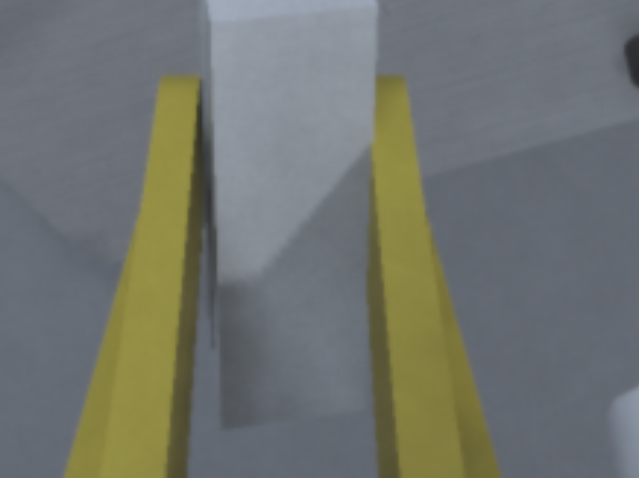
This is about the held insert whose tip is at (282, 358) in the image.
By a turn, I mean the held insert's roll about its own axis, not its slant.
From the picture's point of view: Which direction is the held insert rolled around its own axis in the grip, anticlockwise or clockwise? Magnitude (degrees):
anticlockwise, 9 deg

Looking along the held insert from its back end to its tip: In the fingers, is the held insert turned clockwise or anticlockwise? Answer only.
anticlockwise

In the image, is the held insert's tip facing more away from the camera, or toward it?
away

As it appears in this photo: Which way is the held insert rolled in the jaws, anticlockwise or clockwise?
anticlockwise
